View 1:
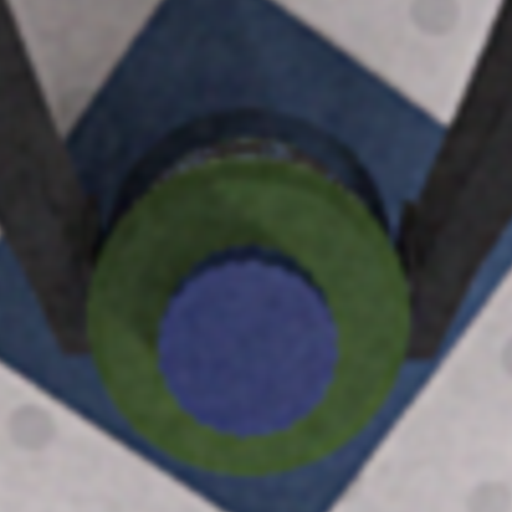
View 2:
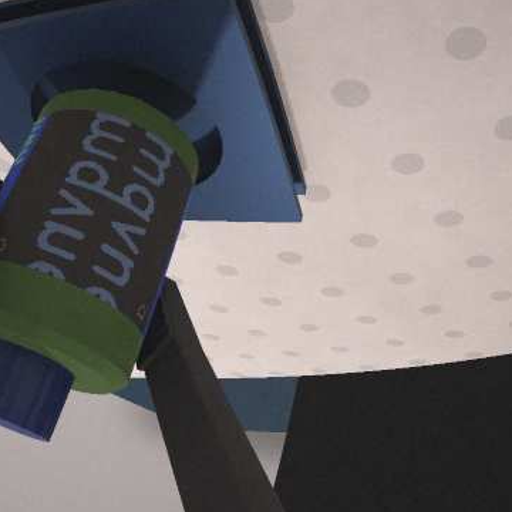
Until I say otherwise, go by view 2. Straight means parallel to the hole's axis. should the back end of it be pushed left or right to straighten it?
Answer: right
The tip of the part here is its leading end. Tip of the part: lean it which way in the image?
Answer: Left
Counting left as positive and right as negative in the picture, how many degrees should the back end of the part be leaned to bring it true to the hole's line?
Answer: -1.8°
